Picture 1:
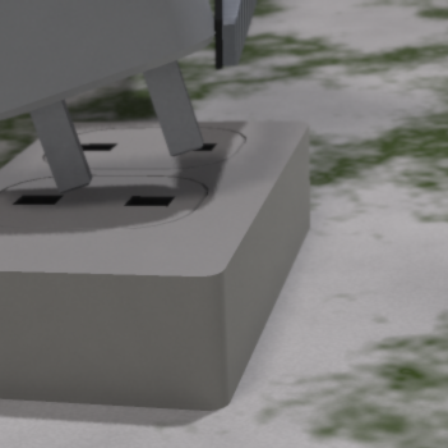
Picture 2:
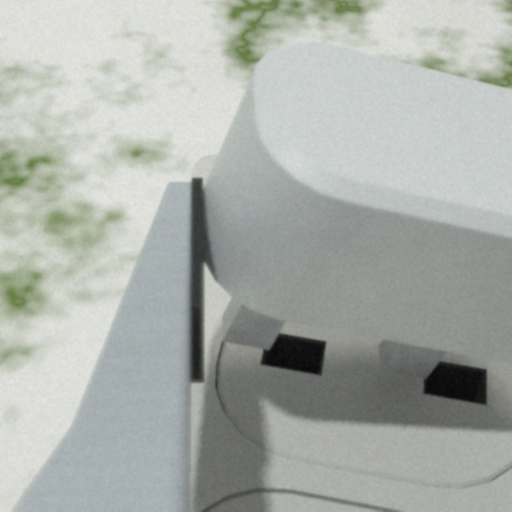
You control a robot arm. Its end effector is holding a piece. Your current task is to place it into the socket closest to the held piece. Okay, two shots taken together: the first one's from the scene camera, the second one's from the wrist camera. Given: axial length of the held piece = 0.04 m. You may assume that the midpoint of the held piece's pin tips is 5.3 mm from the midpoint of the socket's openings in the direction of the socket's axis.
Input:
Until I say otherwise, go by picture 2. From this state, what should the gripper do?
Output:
Tilt the piece's tail end 16 degrees to the left, pivoting on its lower end. Twist it 12 degrees clockwise, as seen from its tail end. Shift the piece 6.9 mm to the right and 3.3 mm further from the camera. Then slide it straight in.
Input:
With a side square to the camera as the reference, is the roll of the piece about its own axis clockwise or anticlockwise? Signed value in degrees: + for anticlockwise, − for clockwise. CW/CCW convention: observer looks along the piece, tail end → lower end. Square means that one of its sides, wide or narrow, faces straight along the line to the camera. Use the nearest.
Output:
+30
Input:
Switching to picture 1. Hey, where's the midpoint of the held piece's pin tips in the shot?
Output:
[131, 169]
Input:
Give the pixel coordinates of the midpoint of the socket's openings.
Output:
[93, 200]
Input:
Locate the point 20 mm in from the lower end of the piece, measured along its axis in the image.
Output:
[95, 65]
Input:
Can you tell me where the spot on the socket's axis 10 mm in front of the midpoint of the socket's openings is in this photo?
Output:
[88, 148]
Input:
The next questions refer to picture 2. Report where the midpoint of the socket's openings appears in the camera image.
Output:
[373, 367]
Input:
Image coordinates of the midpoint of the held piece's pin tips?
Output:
[323, 350]
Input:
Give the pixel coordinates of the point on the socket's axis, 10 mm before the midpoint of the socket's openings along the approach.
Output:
[384, 319]
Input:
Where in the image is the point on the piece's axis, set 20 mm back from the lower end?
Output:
[385, 254]
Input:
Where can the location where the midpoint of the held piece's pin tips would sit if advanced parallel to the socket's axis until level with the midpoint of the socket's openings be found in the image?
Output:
[319, 374]
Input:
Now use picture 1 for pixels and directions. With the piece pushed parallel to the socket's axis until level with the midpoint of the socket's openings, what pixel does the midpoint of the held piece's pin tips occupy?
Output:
[133, 196]
